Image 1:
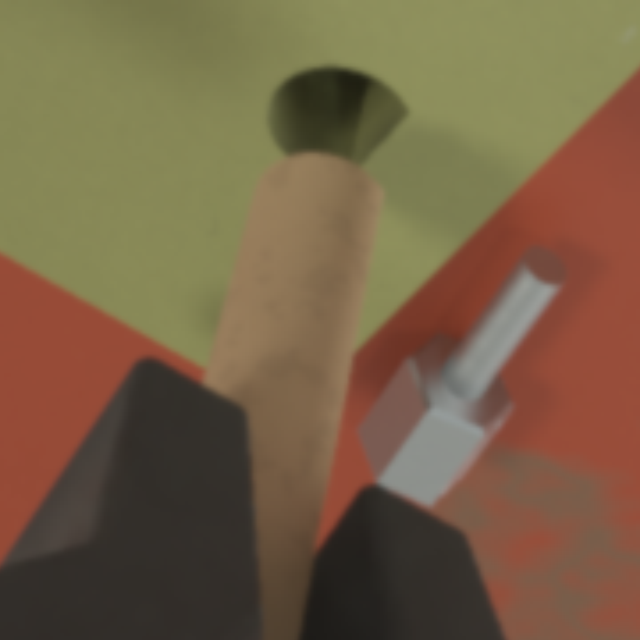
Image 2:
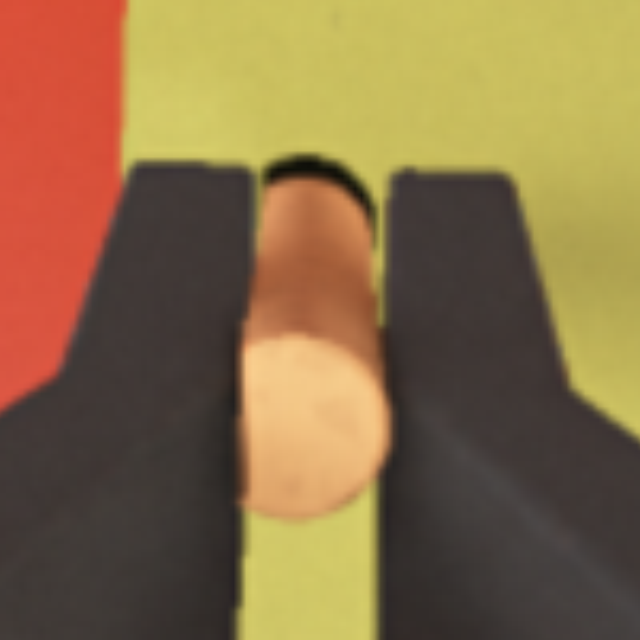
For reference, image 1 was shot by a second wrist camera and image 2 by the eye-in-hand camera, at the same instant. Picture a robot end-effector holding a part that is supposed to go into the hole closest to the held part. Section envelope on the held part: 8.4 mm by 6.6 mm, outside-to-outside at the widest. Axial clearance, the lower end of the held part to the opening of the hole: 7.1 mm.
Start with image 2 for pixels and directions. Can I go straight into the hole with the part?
Yes. It's lined up and straight, so slide it straight in.
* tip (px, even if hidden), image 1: (322, 201)
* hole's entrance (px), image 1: (339, 124)
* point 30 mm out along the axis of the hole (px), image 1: (253, 506)
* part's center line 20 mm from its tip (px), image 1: (263, 461)
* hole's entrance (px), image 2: (304, 227)
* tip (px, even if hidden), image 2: (303, 245)
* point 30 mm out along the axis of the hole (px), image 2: (299, 314)
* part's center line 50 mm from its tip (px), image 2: (294, 429)
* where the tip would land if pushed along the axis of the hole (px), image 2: (304, 227)
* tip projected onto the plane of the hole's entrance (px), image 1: (339, 124)
